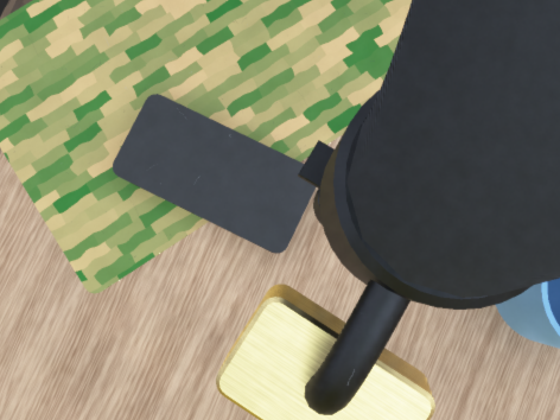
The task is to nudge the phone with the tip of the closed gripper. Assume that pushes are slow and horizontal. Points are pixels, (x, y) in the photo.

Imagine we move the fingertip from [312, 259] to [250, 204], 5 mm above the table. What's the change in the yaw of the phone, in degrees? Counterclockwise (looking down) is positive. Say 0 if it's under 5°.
0
